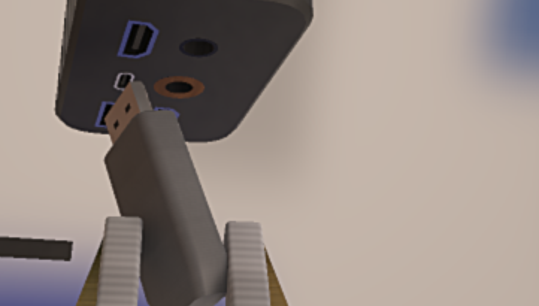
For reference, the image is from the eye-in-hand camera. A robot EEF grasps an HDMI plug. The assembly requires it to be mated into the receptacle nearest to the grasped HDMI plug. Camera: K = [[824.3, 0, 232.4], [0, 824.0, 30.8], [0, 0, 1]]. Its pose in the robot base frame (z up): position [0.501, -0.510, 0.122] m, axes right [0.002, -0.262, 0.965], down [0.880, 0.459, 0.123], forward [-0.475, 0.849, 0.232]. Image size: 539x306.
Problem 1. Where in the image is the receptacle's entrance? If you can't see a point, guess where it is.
(138, 40)
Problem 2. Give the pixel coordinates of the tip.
(125, 99)
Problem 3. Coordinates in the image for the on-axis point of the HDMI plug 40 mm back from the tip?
(184, 275)
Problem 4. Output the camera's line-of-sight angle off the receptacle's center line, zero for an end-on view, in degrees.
61°
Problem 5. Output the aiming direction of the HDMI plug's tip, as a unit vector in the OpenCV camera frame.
[-0.34, -0.79, 0.51]
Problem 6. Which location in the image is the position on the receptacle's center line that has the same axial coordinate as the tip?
(135, 95)
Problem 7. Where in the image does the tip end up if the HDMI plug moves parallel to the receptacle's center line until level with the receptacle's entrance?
(129, 45)
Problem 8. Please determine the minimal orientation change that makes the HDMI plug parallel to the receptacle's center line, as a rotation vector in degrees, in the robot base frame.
[0, 18, 8]
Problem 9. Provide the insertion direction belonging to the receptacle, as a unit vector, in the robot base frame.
[-1.00, 0.02, 0.00]
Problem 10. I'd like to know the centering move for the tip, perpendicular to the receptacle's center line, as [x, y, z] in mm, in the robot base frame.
[0.0, -2.5, 1.7]
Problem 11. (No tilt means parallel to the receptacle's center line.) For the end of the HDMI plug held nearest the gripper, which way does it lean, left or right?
right
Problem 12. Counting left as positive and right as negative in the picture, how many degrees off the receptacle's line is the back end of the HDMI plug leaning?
-19°
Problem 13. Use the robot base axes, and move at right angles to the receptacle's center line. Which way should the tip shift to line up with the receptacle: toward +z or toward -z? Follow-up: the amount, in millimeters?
+z, 1.7 mm
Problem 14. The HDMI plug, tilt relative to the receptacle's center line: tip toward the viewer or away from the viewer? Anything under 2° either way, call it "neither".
away
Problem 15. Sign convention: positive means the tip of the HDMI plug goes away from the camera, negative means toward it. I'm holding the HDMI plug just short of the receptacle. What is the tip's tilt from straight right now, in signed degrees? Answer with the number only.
6
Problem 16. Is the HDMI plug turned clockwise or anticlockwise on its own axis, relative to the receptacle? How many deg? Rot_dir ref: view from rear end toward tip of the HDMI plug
clockwise, 16°
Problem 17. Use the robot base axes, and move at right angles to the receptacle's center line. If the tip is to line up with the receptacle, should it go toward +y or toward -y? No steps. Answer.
-y
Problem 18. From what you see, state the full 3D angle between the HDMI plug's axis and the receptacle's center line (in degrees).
20°
